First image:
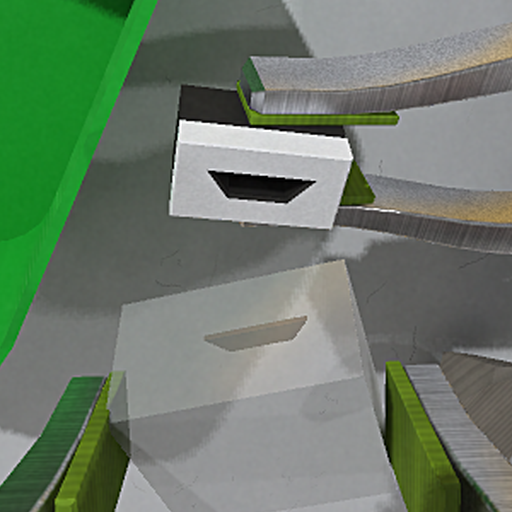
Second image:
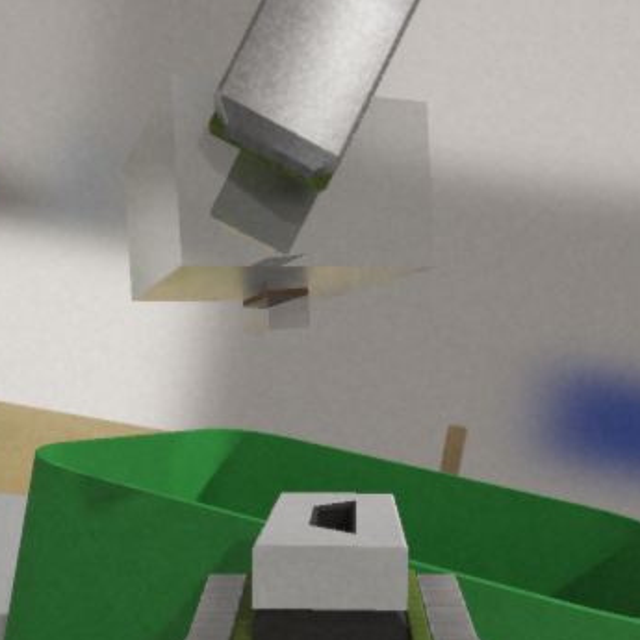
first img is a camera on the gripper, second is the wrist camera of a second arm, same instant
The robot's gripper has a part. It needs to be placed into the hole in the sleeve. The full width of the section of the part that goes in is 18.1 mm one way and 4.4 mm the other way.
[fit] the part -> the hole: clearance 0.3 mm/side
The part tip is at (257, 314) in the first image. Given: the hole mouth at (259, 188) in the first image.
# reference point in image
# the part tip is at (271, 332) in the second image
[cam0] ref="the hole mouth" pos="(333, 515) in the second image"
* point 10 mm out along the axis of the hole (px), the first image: (263, 220)
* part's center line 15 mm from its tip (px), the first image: (259, 387)
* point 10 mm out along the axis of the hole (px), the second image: (334, 444)
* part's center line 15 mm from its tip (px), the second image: (265, 225)
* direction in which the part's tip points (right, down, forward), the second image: [0.05, 1.00, 0.01]
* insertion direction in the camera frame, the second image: [0.00, 1.00, 0.04]
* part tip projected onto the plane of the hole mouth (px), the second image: (271, 513)
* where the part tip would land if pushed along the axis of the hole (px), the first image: (249, 222)
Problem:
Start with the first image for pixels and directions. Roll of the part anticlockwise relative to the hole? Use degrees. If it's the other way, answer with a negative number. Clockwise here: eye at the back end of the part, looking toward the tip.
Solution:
+25.0
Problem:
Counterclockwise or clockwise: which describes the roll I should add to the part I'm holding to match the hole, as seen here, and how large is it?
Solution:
Clockwise, 25.0°.
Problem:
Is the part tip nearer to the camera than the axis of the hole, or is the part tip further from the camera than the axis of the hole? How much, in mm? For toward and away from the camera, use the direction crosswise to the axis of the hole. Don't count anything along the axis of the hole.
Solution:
8.4 mm further
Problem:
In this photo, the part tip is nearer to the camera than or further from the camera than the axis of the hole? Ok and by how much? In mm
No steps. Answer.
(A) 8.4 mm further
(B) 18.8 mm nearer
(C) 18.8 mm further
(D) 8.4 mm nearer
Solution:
A
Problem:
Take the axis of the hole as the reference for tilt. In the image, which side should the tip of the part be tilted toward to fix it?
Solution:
Left
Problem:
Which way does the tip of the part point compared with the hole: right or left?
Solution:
Right
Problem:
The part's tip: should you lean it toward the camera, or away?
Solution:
away
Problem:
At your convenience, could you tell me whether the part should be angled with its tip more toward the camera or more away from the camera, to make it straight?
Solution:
Away
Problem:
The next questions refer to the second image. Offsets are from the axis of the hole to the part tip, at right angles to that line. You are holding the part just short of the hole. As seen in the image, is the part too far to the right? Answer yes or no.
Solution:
No
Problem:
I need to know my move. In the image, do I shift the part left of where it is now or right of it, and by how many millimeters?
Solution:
Right of it, 8.7 mm
